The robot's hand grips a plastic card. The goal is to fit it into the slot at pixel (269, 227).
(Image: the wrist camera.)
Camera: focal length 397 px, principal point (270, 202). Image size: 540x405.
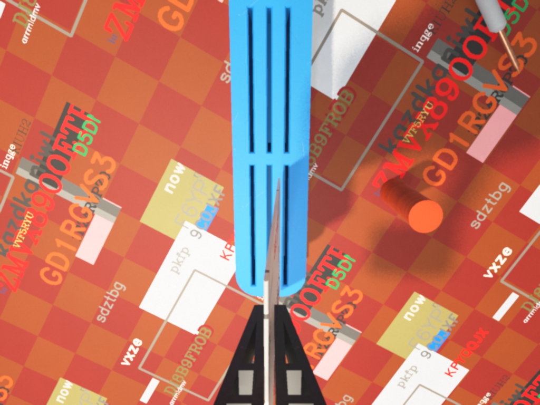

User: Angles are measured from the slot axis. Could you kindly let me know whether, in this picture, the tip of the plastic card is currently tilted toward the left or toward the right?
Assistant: The tip is tilted toward the right.
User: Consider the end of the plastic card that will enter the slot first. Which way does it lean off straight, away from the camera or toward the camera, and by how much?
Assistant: Toward the camera, 2°
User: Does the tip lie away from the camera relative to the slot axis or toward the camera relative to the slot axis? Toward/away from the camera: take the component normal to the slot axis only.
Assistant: Away
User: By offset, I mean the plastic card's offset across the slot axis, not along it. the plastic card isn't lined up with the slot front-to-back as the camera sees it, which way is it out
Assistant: back, away from the camera
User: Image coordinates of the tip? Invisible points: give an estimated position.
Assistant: (278, 239)
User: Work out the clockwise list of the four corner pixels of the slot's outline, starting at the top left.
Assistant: (267, 167), (271, 167), (271, 283), (267, 283)
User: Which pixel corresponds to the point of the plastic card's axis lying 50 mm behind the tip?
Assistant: (273, 303)
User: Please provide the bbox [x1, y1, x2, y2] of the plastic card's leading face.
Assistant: [277, 181, 280, 293]
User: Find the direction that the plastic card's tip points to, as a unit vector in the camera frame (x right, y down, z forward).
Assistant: [0.05, -0.29, 0.95]
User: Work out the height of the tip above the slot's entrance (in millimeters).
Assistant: 5.5 mm
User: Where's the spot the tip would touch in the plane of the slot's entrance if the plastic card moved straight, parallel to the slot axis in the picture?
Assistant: (278, 235)
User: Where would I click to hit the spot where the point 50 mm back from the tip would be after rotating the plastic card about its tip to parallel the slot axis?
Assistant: (282, 298)
